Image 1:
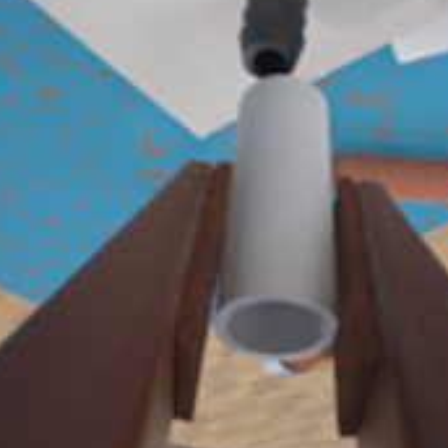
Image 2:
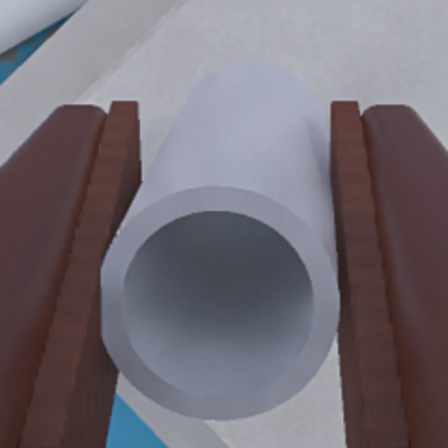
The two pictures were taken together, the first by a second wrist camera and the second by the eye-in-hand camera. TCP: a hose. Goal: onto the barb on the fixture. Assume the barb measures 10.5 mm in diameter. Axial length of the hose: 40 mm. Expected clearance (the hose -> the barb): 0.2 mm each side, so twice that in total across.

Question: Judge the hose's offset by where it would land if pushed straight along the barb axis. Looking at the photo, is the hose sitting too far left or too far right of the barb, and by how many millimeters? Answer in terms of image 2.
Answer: Too far left, 3 mm

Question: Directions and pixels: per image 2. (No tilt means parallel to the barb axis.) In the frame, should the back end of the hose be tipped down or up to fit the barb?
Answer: up

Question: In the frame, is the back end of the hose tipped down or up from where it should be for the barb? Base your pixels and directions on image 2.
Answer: down

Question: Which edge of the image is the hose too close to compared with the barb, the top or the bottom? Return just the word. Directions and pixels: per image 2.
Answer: top

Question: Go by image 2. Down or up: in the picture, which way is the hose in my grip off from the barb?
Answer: up

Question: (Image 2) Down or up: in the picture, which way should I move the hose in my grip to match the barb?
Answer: down

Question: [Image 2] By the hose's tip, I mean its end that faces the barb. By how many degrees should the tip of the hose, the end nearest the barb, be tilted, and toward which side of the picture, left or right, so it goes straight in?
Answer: 1.9° to the left
